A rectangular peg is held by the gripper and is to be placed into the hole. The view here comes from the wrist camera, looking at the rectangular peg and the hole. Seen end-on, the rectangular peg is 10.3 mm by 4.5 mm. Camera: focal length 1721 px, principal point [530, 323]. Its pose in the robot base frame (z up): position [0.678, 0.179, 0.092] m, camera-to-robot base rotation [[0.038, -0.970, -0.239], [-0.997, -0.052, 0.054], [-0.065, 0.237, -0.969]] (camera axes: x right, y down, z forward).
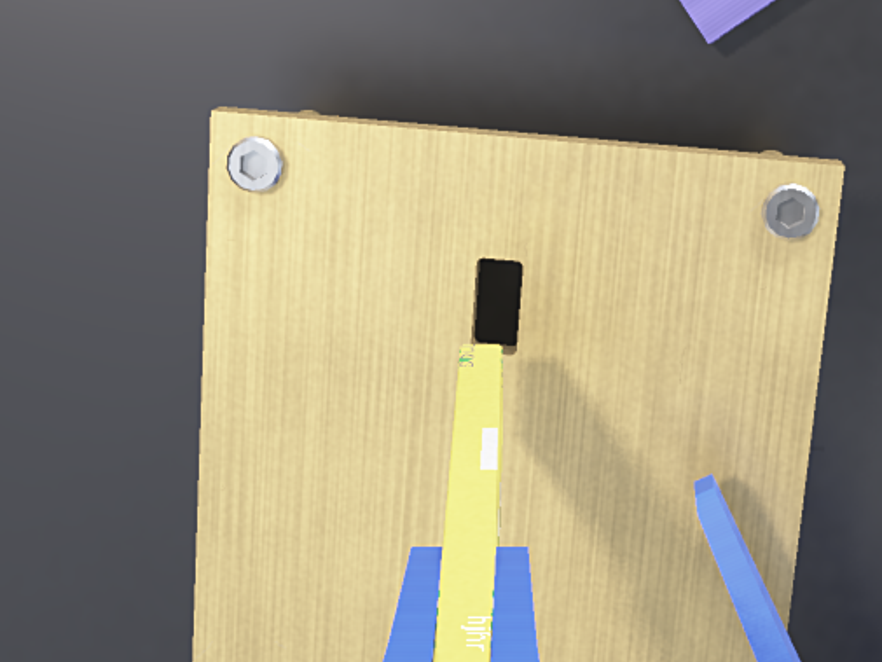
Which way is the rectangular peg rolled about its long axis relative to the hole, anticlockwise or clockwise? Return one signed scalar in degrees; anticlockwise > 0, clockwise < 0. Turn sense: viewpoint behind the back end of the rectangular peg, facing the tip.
4
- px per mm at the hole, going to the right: 8.7
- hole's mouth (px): [496, 306]
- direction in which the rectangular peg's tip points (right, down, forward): [0.00, -0.41, 0.91]
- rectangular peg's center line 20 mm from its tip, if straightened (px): [462, 445]

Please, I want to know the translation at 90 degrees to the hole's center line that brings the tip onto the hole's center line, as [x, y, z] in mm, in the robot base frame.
[5.5, -0.1, 0.0]

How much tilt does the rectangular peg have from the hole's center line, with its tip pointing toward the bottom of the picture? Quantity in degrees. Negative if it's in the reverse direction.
-11

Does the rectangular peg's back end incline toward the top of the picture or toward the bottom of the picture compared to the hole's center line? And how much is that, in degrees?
11° down
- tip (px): [481, 389]

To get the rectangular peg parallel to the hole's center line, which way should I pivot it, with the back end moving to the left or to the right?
left

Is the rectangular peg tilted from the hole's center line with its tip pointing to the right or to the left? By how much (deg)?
4° left
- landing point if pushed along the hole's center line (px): [493, 353]

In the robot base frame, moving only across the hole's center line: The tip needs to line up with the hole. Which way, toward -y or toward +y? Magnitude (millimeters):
0.1 mm -y

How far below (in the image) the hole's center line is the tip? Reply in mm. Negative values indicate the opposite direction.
5.5

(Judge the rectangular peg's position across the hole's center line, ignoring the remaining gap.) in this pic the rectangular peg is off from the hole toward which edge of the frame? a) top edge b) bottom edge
b

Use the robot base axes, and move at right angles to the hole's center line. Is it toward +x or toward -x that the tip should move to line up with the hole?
+x

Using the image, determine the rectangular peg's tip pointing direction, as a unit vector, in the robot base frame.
[0.18, 0.07, -0.98]

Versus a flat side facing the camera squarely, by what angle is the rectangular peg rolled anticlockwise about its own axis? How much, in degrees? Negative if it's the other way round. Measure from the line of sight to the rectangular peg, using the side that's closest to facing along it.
4

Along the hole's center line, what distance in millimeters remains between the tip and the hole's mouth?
Hard to tell from nearly end-on: about 11 to 32 mm. A look from the side would settle it.
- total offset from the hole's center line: 5.5 mm
